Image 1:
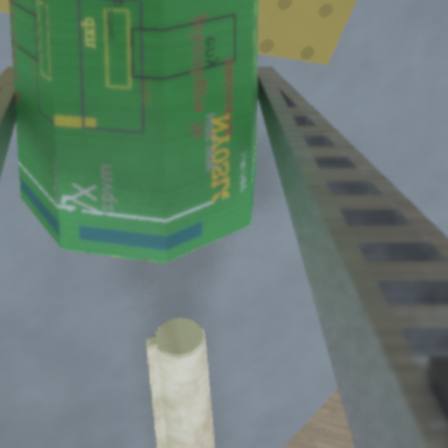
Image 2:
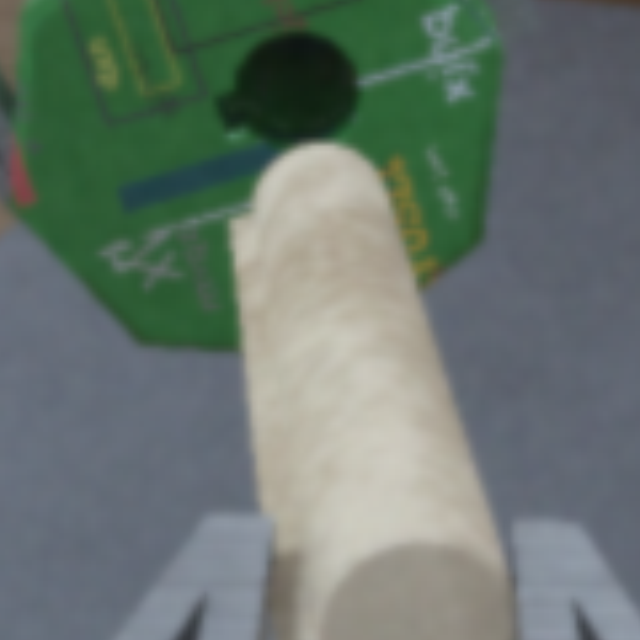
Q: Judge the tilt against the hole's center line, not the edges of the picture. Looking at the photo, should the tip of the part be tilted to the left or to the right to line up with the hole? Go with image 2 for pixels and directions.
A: To the right.
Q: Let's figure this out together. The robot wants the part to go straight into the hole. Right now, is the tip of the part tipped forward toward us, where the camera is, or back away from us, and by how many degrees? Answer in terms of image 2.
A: Back away from us, 2 degrees.
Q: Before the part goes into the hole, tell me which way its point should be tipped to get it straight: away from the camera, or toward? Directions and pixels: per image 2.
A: Toward
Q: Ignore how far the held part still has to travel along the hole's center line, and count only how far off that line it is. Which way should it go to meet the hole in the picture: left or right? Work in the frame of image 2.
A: Left
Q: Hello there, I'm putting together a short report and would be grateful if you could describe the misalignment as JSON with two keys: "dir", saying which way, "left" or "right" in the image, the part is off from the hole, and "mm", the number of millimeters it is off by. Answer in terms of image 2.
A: {"dir": "right", "mm": 2.3}
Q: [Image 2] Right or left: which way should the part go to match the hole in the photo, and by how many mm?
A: Left, 2.3 mm
